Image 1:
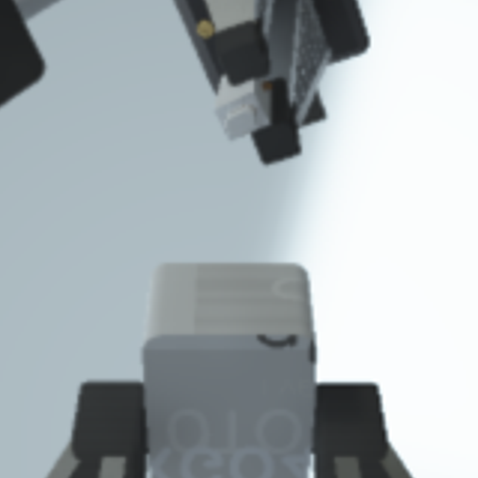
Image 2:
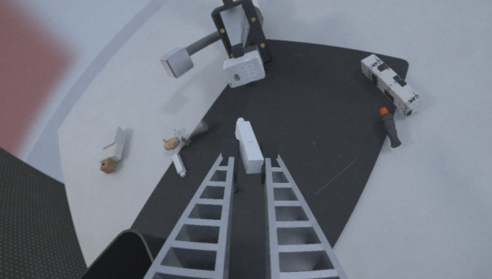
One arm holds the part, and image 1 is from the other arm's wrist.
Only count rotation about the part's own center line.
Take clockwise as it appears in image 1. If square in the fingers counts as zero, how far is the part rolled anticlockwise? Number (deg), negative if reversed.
7

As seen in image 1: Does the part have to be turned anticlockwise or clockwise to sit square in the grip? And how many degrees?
clockwise, 7°

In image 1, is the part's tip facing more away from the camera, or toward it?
toward

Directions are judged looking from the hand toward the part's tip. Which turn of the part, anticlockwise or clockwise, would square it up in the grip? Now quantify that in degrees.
anticlockwise, 7°
